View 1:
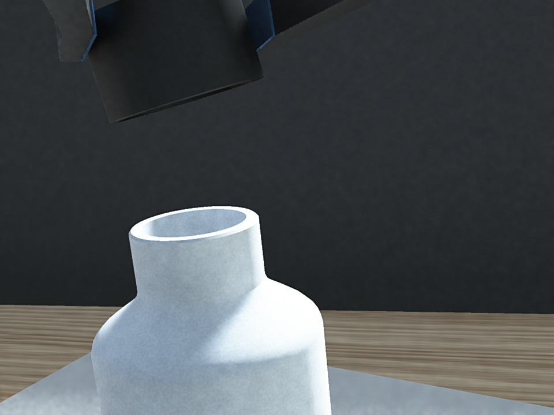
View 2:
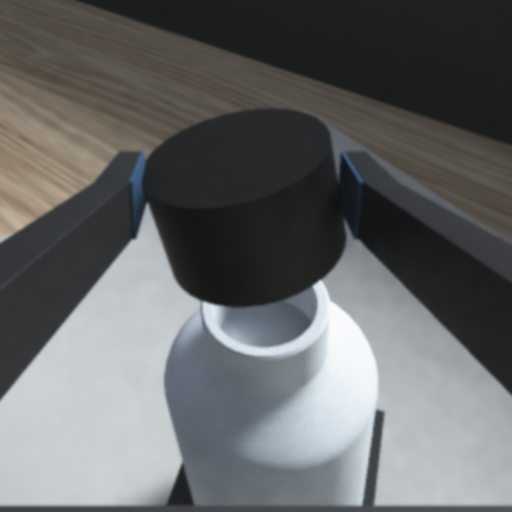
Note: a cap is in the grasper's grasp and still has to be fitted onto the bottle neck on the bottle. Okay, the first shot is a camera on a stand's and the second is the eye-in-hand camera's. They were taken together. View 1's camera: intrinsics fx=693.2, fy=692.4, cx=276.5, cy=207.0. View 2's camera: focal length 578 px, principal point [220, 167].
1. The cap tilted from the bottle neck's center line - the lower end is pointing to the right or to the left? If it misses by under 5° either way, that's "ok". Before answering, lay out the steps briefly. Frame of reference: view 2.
Lower end at [257, 244]
20 mm back along its center line: [239, 176]
If it were straight, that would be at [252, 182]
The difference has a component of 12.6 px to the left
At about 4.41 px/mm, that's 12.6 / 4.41 = 2.9 mm
Its back end leans asin(2.9 / 20) = 8° that way, so its lower end points to the right
Final answer: Right

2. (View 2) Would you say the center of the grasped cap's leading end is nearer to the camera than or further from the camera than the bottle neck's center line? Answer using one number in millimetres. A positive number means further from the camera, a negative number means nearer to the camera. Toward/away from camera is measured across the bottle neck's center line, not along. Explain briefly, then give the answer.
View 2: lower end at [257, 244], bottle neck at [264, 302]
View 1: lower end at [188, 100], bottle neck at [193, 222]
Let g be the gap along the axis, d the offset away from view 2's camera, and s the offset to the right in view 2
s ≈ -0.9 mm
In view 2 it looks 13.8 mm out along the axis: 0.63 g + 0.78 d = 13.8
In view 1 it looks 33.0 mm out along the axis: 0.97 g + 0.23 d + 0.07 s = 33.0
Solving: g = 37.0 mm, d = -12.2 mm
Final answer: -12.2

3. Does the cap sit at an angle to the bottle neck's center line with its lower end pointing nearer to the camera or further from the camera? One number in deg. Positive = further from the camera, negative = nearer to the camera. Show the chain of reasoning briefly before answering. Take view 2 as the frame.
Lower end at [257, 244]
20 mm back along its center line: [239, 176]
If it were straight, that would be at [252, 182]
The difference has a component of 8.0 px further from the camera
At about 2.77 px/mm, that's 8.0 / 2.77 = 2.9 mm
Its back end leans asin(2.9 / 20) = 8° that way, so its lower end points nearer to the camera
Final answer: -8

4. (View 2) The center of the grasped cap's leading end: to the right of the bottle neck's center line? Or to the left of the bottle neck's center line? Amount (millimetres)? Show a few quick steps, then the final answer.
Lower end at [257, 244], bottle neck at [264, 302]
Gap along the axis ≈ 36.8 mm
Pushed straight on, it lands at [263, 335]
Its miss has a component of 3.0 px to the left
Scale that way ≈ 3.42 px/mm
Offset = 3.0 / 3.42 = 0.9 mm
Final answer: Left, 0.9 mm

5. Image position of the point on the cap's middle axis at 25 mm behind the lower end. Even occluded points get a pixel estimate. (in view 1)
[159, 9]

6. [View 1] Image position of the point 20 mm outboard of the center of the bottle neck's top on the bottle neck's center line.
[185, 156]

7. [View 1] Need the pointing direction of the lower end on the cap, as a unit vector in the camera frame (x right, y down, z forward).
[0.29, 0.94, 0.16]

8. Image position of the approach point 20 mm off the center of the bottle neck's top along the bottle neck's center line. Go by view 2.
[261, 256]

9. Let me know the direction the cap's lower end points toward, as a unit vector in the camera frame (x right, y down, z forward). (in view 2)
[0.23, 0.85, 0.48]

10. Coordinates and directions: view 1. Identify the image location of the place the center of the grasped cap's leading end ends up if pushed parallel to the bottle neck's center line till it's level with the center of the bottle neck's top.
[204, 230]

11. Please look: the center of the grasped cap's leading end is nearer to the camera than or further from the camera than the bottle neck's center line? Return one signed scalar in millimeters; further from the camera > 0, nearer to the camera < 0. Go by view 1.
-11.7

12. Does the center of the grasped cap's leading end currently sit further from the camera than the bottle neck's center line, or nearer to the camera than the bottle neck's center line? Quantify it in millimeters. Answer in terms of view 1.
Nearer, 11.7 mm

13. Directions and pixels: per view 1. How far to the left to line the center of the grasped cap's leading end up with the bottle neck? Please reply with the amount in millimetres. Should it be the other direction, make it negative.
2.9

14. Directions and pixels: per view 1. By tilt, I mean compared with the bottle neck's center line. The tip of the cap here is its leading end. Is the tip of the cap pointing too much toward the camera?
Yes
